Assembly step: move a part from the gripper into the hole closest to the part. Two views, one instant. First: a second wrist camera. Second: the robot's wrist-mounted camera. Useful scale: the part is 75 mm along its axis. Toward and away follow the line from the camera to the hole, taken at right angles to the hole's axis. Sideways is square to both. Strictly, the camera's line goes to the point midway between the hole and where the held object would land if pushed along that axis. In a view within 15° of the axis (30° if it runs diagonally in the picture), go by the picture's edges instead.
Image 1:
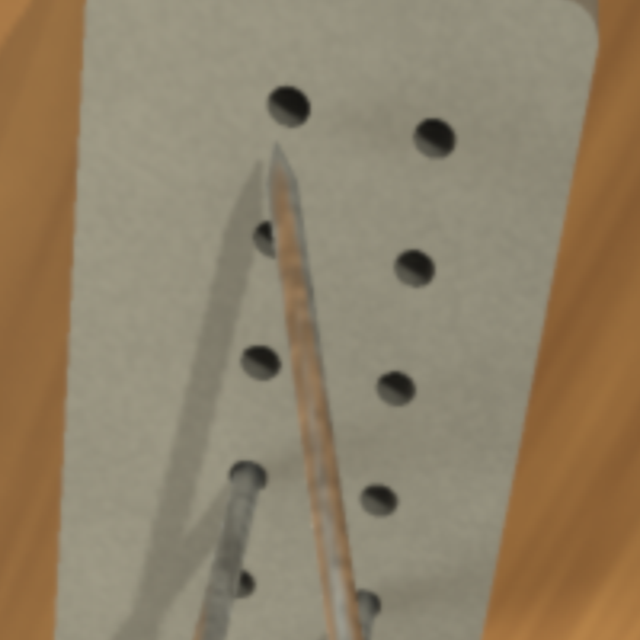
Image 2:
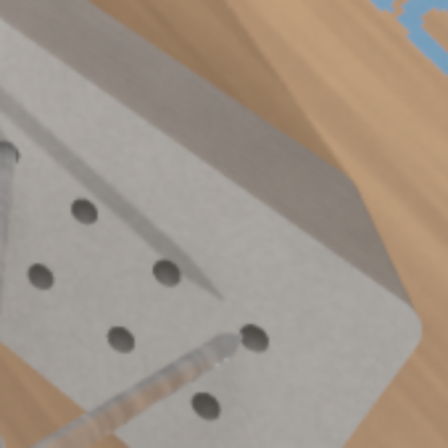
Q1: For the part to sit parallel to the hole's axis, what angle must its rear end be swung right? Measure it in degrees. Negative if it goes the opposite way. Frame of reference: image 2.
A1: 33
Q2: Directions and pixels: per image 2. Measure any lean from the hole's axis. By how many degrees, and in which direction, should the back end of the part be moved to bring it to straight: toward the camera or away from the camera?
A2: 9°, away from the camera
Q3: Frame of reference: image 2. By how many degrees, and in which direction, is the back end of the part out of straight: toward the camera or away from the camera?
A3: 9°, toward the camera
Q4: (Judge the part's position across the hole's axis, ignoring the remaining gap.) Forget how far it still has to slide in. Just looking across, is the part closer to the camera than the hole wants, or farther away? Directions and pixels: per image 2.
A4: closer
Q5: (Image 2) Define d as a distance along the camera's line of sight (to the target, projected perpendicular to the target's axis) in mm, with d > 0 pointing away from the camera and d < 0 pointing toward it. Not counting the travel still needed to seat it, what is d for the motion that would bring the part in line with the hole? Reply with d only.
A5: 1.4
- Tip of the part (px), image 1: x=276, y=143
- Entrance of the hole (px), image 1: x=288, y=106
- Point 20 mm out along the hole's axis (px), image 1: x=250, y=242
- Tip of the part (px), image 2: x=242, y=334
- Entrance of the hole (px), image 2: x=254, y=338
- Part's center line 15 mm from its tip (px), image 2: x=160, y=384
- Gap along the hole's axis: 2.1 mm
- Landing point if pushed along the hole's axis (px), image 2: x=239, y=323
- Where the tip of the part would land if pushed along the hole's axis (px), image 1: x=280, y=130
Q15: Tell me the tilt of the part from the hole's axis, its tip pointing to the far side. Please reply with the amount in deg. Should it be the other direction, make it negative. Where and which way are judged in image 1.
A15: -29
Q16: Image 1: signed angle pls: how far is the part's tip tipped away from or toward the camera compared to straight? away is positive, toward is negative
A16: -29°
